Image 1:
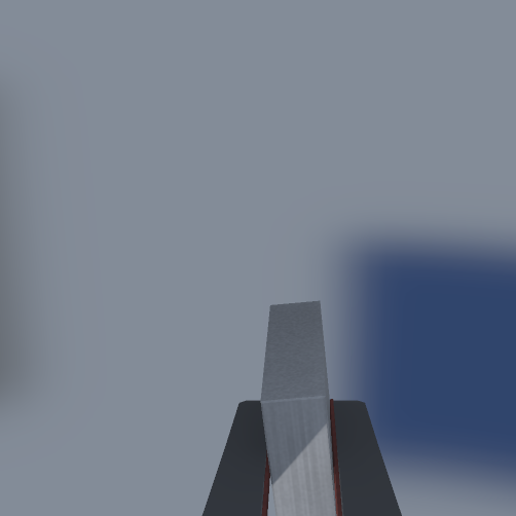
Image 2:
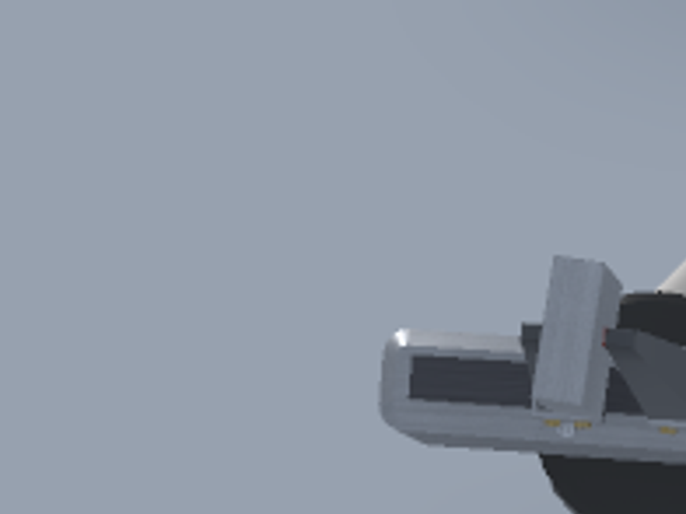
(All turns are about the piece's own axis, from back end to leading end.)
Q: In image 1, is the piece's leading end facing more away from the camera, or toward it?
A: Away
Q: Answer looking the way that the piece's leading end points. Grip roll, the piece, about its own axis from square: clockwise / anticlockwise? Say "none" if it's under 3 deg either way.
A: Anticlockwise
